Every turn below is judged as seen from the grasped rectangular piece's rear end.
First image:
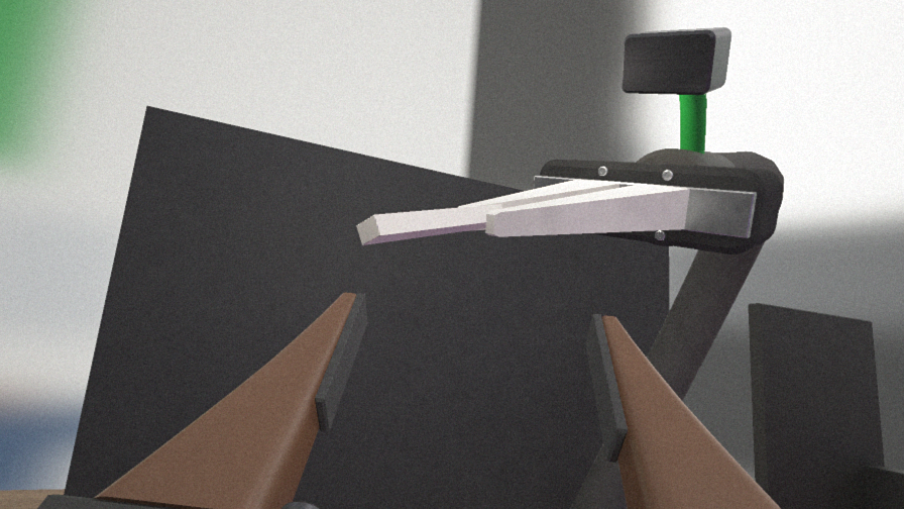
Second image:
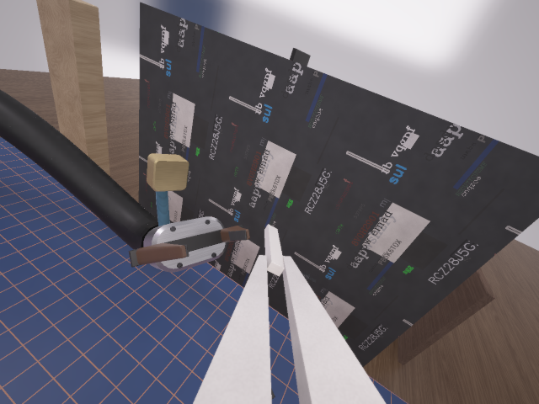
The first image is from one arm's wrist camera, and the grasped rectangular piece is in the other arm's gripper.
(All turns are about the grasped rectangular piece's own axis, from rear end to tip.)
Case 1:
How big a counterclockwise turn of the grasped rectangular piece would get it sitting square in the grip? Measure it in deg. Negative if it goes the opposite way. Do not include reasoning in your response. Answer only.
+27
